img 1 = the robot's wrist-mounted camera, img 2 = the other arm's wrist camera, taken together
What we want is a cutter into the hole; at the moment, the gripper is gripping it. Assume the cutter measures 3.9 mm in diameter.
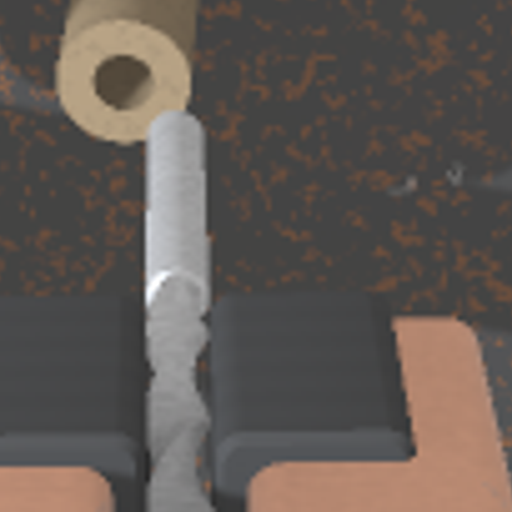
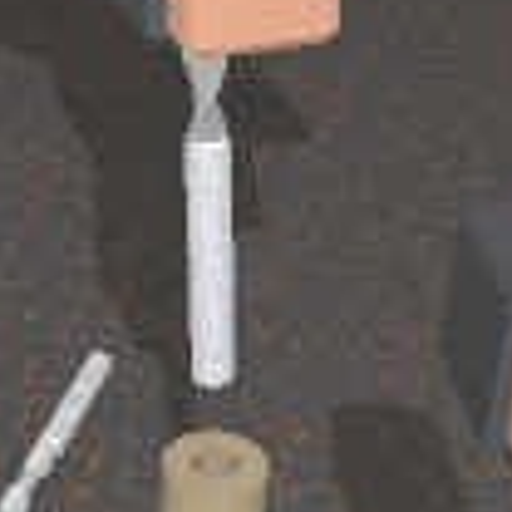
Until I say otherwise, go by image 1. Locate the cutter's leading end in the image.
(175, 134)
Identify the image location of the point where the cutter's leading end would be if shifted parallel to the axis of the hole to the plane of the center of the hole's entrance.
(179, 90)
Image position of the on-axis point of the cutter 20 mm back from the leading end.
(177, 269)
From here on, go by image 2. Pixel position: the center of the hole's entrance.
(216, 463)
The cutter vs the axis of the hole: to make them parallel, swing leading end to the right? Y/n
no
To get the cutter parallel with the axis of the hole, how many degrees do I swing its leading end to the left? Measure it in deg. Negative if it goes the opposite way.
4.6
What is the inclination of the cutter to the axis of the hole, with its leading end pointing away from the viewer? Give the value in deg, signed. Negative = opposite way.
-1.4
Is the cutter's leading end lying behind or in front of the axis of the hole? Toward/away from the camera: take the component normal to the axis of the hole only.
behind
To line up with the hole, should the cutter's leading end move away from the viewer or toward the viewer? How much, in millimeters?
4 mm toward
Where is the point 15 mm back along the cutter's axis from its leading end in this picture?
(209, 230)
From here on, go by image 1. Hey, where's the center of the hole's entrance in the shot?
(123, 82)
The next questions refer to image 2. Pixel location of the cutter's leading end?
(213, 378)
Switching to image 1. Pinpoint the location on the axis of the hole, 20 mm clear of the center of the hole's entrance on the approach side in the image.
(104, 225)
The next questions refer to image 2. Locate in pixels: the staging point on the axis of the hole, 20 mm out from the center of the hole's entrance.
(231, 272)
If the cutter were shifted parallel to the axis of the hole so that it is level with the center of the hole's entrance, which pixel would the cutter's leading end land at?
(208, 436)
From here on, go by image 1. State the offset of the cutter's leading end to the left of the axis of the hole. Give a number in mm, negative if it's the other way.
-4
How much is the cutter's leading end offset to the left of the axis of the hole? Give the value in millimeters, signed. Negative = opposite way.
-4
